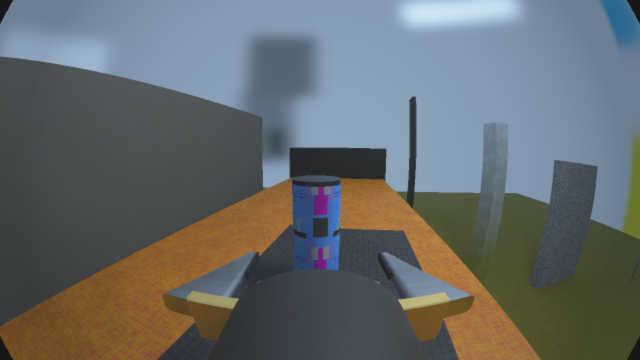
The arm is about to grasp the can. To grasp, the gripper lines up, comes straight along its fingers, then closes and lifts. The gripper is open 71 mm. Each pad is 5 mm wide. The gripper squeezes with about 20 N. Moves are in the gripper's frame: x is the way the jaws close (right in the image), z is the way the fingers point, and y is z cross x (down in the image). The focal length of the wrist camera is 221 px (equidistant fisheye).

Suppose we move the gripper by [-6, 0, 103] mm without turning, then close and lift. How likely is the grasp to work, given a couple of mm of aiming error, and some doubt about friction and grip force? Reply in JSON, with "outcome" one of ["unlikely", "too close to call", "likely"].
{"outcome": "unlikely"}
